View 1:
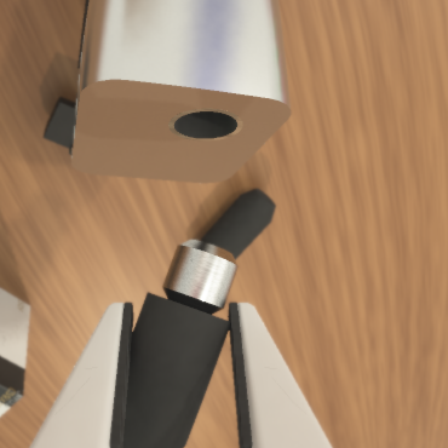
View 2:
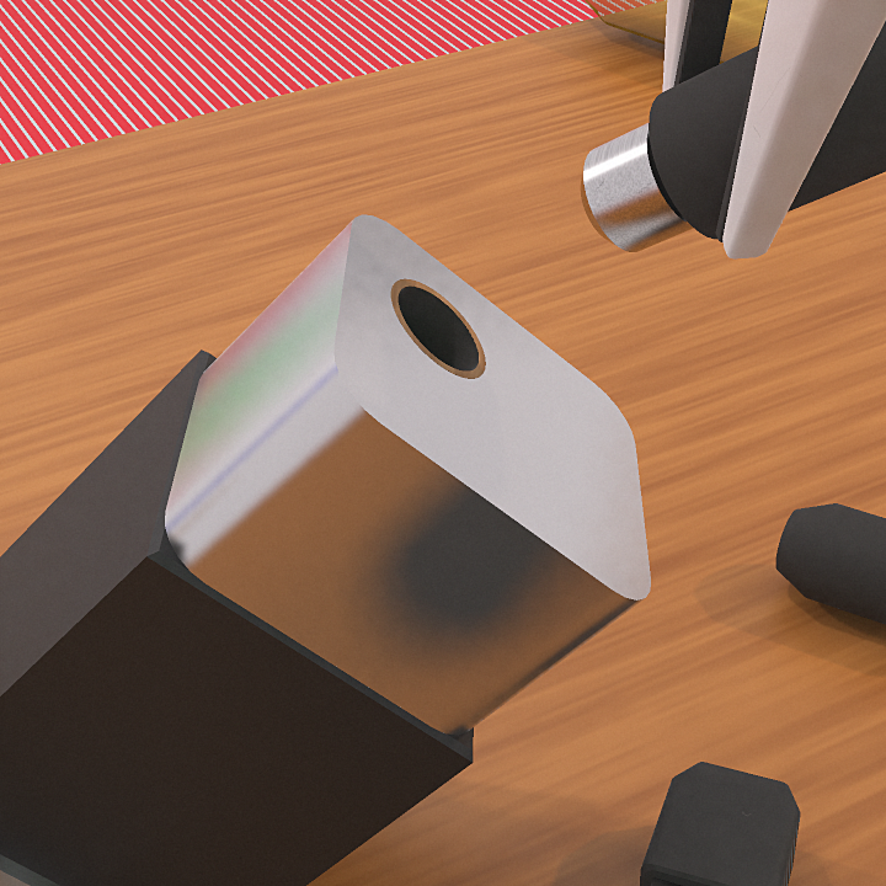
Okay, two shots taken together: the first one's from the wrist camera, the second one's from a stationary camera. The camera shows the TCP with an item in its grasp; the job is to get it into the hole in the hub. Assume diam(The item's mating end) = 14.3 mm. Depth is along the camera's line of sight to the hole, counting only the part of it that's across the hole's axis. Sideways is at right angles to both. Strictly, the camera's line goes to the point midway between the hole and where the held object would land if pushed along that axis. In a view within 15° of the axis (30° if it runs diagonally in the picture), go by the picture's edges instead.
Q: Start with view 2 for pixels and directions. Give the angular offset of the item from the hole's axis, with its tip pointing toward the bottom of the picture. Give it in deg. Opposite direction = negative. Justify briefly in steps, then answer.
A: Tip at [604, 205]
30 mm back along its center line: [808, 113]
If it were straight, that would be at [780, 42]
The difference has a component of 69.8 px toward the bottom of the picture
At about 8.38 px/mm, that's 69.8 / 8.38 = 8.3 mm
Its rear end leans asin(8.3 / 30) = 16° that way, so its tip points toward the top of the picture
Answer: -16
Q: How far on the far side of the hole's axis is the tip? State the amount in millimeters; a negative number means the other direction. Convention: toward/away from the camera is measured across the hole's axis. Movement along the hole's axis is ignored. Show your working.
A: View 2: tip at [604, 205], hole at [438, 328]
View 1: tip at [210, 247], hole at [205, 125]
Let g be the gap along the axis, d the offset away from view 2's camera, and s the offset downward in view 2
s ≈ 3.0 mm
In view 2 it looks 26.4 mm out along the axis: 0.91 g + 0.42 d = 26.4
In view 1 it looks 0.7 mm across the axis (right is positive): 0.77 d - 0.64 s = 0.7
Solving: g = 27.4 mm, d = 3.4 mm
Answer: 3.4
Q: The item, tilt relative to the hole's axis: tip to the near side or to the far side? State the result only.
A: Far side
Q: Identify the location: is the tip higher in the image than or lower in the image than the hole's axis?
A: Lower
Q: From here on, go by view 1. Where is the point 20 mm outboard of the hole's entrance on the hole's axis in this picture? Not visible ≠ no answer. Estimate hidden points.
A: [207, 209]
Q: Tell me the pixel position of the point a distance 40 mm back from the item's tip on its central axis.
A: [149, 416]
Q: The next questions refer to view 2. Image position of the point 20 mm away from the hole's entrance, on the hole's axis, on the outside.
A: [541, 232]
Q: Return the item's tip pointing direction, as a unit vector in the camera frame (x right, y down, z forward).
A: [-0.74, 0.27, 0.61]
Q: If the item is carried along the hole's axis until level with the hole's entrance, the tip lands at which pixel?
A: [461, 337]
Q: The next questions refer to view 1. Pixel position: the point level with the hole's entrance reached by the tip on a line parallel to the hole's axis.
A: [208, 133]
